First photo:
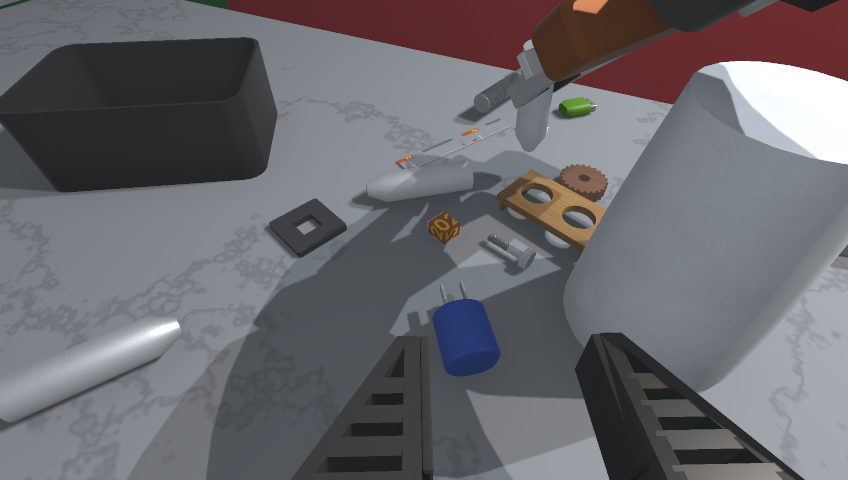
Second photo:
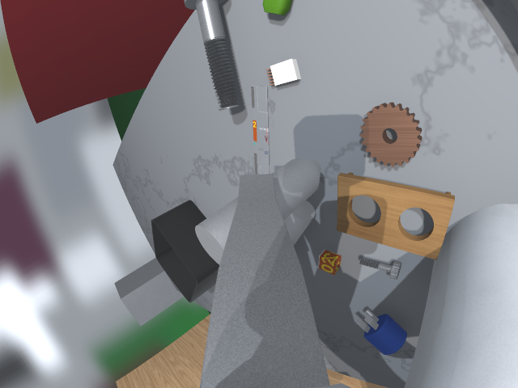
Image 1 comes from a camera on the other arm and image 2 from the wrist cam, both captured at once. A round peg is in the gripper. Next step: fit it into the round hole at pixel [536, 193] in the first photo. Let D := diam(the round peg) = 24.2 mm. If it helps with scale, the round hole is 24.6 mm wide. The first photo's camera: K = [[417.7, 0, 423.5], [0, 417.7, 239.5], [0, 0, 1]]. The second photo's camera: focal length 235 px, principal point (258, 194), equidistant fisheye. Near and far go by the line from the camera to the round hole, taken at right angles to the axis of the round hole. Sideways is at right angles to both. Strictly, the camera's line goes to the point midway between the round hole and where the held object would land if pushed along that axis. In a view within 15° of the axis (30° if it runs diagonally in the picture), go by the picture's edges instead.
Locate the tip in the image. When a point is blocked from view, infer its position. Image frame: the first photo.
(528, 148)
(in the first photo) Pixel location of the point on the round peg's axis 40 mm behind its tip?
(534, 105)
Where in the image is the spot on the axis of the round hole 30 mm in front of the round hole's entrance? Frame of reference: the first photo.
(545, 161)
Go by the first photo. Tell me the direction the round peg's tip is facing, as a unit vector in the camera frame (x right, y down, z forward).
[0.09, 0.64, 0.76]
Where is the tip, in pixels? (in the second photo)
(314, 166)
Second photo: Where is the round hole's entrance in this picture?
(364, 211)
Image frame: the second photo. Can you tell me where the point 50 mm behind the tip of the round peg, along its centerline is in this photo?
(263, 207)
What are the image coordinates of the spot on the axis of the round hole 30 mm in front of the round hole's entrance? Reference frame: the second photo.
(346, 235)
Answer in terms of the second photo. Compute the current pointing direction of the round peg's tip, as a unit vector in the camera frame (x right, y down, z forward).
[0.67, -0.49, 0.55]
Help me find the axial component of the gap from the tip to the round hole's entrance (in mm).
10.5 mm
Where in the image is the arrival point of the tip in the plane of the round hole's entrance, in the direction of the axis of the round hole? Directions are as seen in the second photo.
(321, 161)
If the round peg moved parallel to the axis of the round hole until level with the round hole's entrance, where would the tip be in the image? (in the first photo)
(526, 158)
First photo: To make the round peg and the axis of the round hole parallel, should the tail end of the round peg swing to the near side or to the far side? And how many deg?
Far side, 4.4°
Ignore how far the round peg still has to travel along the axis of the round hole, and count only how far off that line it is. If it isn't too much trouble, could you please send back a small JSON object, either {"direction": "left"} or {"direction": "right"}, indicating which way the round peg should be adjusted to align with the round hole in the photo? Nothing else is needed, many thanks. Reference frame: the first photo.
{"direction": "right"}
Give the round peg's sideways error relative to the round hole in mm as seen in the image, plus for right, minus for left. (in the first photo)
-14.9 mm
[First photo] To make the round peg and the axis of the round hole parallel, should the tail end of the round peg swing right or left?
Right
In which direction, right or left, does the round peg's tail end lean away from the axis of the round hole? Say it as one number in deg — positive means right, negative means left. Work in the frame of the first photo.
-4.5
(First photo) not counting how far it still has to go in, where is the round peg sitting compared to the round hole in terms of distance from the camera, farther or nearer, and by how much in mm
farther, 42.4 mm
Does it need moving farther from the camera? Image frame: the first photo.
No.
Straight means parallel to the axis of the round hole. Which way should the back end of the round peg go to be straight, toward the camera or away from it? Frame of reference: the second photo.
Toward the camera, by 5.8°.
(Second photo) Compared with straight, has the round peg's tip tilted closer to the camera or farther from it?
Closer to the camera.
